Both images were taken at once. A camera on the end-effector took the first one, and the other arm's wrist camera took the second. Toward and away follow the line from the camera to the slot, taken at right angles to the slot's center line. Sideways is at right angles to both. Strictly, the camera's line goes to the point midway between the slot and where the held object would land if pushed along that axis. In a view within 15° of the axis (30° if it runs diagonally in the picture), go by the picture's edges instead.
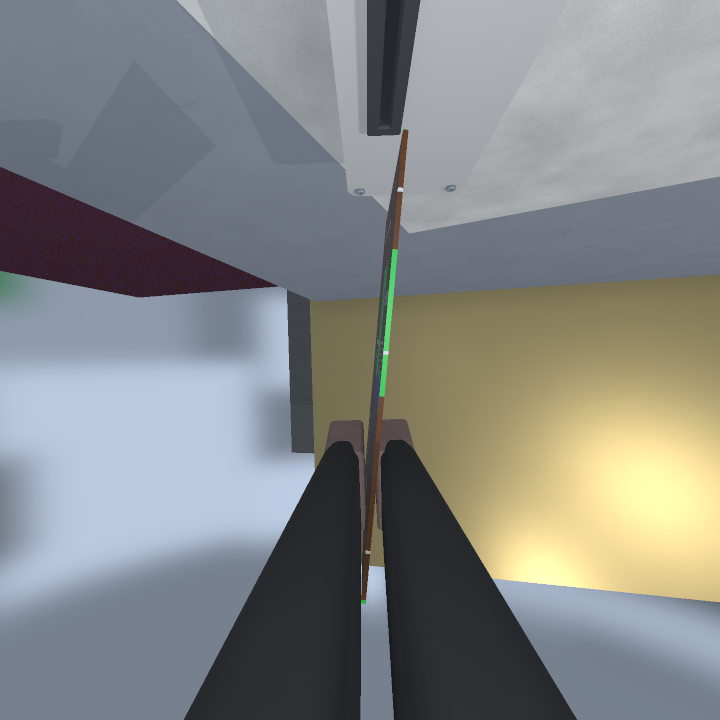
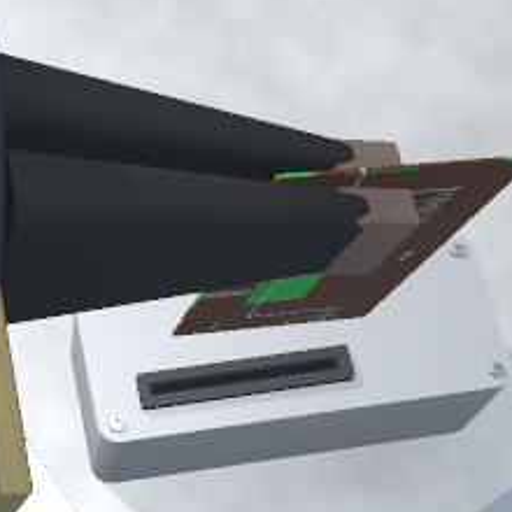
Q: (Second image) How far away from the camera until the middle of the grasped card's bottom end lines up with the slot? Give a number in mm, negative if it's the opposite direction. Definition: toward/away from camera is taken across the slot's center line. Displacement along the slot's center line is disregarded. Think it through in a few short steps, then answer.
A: The second image: leading end at (269, 325), slot at (245, 375)
The first image: leading end at (393, 189), slot at (390, 52)
Let g be the gap along the axis, d the offset away from the second image's camera, and s the offset to the right in the second image
s ≈ 0.4 mm
In the second image it looks 14.6 mm out along the axis: 0.44 g + 0.9 d = 14.6
In the first image it looks 25.1 mm out along the axis: 0.76 g + 0.4 d + 0.51 s = 25.1
Solving: g = 32.6 mm, d = 0.3 mm
=> -0.3
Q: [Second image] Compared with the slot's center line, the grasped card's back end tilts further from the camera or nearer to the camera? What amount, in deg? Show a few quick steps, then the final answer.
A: If it were straight, the grasped card would be seen about 29° from end-on
It's seen about 28° from end-on
Its back end leans 29 - 28 = 1° nearer to the camera, so its leading end points further from the camera
=> Nearer, 1°
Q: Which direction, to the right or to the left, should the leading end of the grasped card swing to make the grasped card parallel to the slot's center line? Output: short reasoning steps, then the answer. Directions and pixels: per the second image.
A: Leading end at (269, 325)
50 mm back along its center line: (339, 245)
If it were straight, that would be at (312, 225)
The difference has a component of 32.9 px to the right
At about 4.49 px/mm, that's 32.9 / 4.49 = 7.3 mm
Its back end leans asin(7.3 / 50) = 8° that way, so its leading end points to the left
=> Right
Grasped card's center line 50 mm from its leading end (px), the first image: (376, 392)
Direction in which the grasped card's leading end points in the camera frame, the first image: [0.08, -0.99, -0.11]
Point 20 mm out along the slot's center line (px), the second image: (258, 346)
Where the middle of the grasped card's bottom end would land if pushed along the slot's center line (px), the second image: (247, 375)
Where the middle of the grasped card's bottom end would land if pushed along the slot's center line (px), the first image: (390, 53)
